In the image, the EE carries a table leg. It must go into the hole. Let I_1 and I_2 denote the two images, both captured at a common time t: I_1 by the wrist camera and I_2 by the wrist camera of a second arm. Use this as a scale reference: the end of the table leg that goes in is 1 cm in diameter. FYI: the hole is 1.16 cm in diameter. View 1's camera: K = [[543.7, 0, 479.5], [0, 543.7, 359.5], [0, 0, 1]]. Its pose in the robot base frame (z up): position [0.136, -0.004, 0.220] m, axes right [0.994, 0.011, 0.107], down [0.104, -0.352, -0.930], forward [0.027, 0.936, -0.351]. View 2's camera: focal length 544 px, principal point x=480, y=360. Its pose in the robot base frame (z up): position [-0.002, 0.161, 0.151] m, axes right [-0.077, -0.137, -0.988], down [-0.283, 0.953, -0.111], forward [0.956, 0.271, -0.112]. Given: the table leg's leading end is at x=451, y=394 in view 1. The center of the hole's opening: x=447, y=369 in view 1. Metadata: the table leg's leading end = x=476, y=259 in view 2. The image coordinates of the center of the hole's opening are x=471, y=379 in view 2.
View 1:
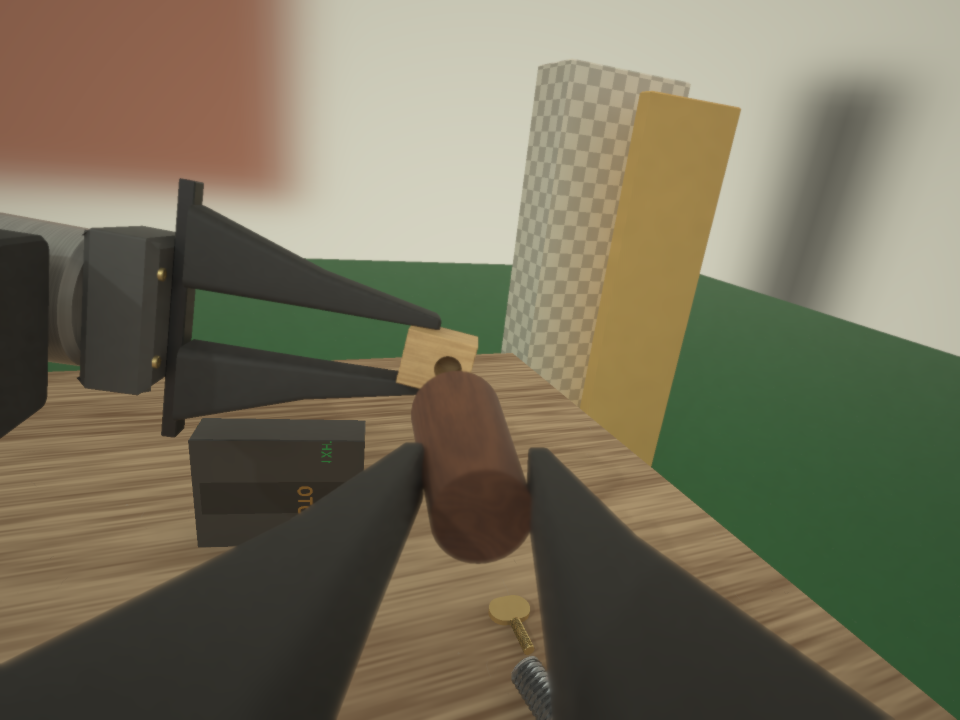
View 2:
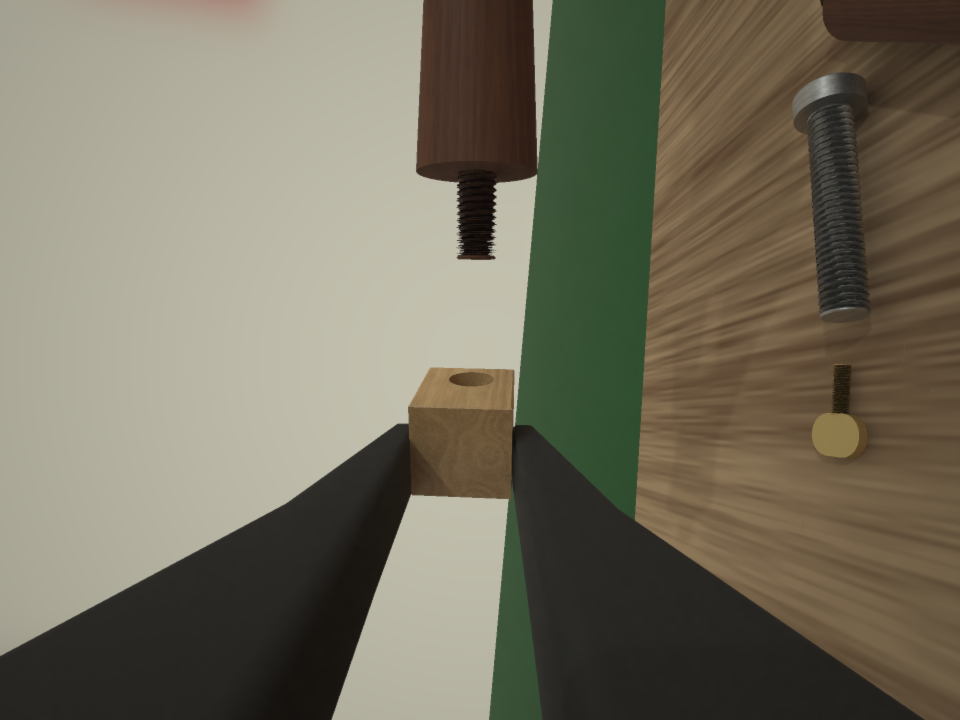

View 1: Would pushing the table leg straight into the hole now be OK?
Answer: No. Swing the table leg's tail end 7 deg left, pivoting on its tip. Move the table leg 2.8 mm left and 1.7 mm up in the image. Then push it straight in.

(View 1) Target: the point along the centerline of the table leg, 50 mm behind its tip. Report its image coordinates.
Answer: x=465, y=452

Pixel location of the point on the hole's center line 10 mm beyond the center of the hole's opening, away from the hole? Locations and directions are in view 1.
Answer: x=446, y=375

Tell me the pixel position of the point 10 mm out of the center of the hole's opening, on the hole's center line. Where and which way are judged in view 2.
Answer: x=471, y=341

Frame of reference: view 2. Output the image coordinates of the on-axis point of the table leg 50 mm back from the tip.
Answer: x=477, y=39

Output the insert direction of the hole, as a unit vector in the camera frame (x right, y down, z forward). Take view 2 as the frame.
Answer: [0.00, 0.96, 0.28]

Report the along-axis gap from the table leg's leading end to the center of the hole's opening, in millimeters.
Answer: 30.0 mm

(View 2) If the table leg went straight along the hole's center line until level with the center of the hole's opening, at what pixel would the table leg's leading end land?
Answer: x=476, y=375

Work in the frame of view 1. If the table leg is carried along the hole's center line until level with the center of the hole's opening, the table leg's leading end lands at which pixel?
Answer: x=454, y=373

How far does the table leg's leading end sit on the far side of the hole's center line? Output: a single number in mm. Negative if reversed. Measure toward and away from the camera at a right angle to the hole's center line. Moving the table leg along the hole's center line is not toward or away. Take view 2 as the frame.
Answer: 3.0

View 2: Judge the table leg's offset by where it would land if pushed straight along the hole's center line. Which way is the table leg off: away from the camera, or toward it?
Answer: away

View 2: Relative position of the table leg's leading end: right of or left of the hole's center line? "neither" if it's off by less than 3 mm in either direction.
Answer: neither

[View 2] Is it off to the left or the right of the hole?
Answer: right

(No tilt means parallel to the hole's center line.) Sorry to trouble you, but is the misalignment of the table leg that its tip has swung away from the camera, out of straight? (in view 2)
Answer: No

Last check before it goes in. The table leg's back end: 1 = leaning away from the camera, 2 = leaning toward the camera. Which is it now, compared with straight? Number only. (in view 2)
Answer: 1
